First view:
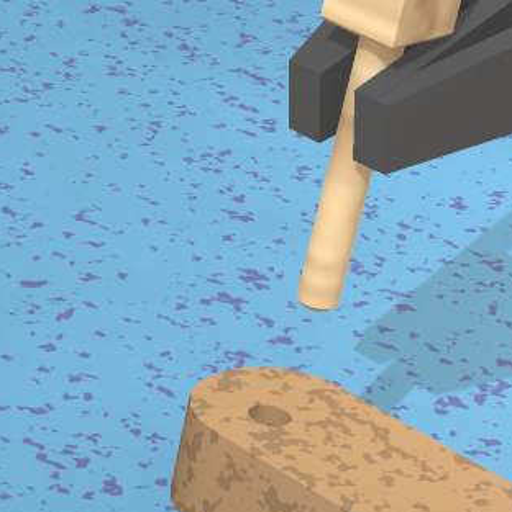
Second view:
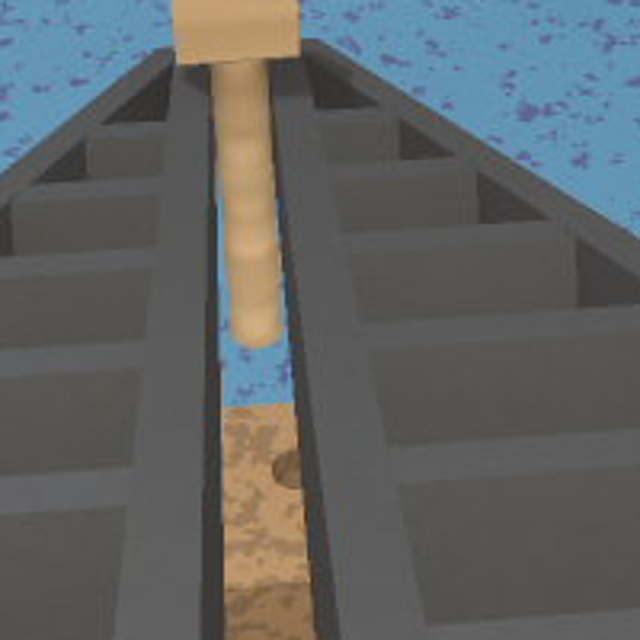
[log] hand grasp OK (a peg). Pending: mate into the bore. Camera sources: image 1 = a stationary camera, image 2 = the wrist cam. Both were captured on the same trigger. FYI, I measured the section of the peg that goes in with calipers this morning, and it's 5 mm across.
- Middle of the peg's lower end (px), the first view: [316, 304]
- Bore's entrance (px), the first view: [269, 415]
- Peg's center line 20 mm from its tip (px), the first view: [355, 149]
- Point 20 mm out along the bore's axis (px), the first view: [303, 269]
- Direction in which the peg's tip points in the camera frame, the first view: [-0.09, 0.82, 0.57]
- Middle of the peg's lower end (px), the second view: [256, 335]
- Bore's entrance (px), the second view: [298, 469]
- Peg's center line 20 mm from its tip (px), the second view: [245, 166]
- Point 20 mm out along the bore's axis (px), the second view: [292, 313]
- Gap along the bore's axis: 17 mm
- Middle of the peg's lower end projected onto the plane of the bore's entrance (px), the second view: [263, 467]
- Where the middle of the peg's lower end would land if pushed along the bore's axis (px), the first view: [286, 428]
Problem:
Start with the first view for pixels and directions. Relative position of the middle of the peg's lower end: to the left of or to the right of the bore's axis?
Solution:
Right
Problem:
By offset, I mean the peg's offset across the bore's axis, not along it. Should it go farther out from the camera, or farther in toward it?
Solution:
Farther out from the camera, 3 mm.
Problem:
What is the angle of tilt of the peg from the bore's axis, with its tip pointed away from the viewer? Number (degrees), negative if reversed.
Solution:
0
